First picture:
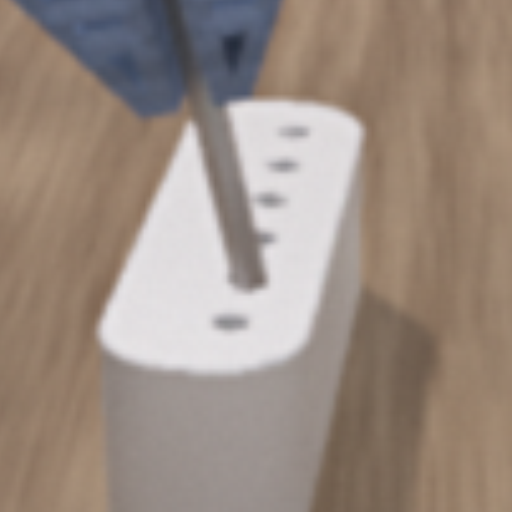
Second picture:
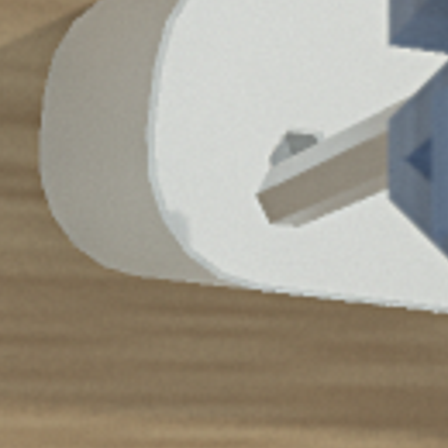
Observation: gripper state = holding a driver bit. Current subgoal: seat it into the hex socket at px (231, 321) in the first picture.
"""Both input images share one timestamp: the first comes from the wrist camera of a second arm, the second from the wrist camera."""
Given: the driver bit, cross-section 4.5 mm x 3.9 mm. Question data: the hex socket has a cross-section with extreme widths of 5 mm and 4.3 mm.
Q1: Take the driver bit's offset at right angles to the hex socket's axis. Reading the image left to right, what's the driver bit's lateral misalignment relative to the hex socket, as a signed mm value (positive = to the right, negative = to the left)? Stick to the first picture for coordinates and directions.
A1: +2.5 mm

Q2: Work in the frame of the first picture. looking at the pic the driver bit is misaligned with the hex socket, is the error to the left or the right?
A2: to the right

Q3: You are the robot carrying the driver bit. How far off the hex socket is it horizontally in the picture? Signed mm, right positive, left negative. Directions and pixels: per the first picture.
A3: +2.5 mm

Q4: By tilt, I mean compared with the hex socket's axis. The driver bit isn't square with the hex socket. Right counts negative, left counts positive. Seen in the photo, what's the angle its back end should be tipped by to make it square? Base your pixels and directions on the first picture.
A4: -12°

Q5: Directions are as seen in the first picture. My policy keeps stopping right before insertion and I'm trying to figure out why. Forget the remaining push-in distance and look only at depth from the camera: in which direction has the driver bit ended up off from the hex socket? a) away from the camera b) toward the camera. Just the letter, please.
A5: b

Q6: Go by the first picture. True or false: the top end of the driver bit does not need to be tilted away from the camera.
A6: True

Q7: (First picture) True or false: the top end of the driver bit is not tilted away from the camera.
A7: False
